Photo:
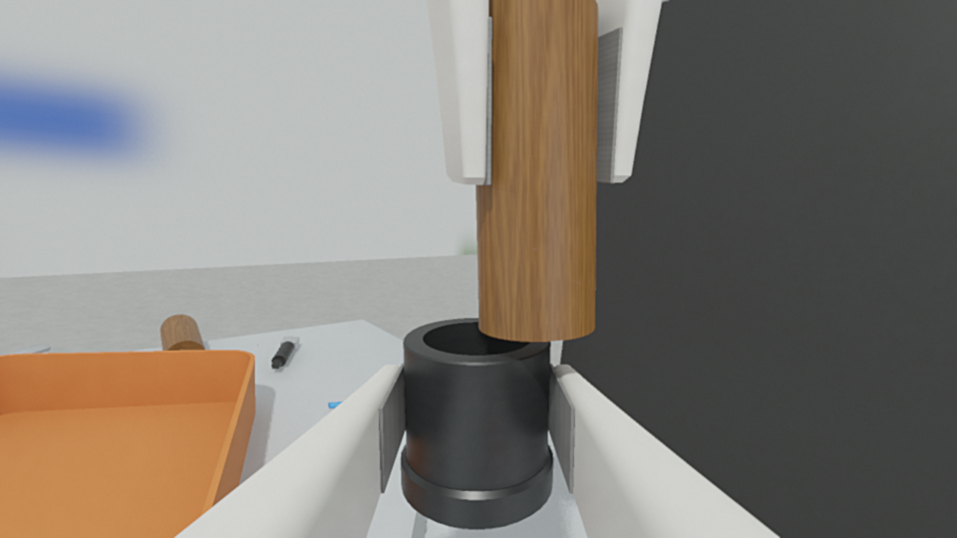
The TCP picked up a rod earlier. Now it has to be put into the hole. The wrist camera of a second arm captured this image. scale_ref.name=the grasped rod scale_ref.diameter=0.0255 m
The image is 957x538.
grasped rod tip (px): [536, 326]
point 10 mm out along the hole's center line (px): [476, 296]
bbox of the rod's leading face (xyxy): [479, 313, 594, 341]
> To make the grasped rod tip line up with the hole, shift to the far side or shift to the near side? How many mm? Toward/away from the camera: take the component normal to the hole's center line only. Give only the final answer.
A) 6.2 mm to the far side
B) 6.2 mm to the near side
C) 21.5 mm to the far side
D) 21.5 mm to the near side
A
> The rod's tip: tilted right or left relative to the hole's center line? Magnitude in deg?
2° right
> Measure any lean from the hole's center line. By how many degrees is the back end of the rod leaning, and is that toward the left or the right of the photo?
2°, toward the left.
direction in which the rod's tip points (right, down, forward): [0.03, 0.99, 0.16]
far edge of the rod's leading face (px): [533, 313]
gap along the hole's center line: 4.8 mm
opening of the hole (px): [476, 337]
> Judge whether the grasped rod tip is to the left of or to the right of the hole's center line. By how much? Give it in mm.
13.6 mm right
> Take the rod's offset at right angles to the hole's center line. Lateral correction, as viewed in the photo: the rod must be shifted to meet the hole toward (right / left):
Left
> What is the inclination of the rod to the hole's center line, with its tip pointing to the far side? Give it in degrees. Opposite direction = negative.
-3
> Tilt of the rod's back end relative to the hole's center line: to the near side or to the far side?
far side
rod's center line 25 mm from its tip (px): [535, 212]
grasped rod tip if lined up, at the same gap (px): [476, 317]
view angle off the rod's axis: 76°
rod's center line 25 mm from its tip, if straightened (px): [538, 213]
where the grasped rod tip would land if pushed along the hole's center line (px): [535, 346]
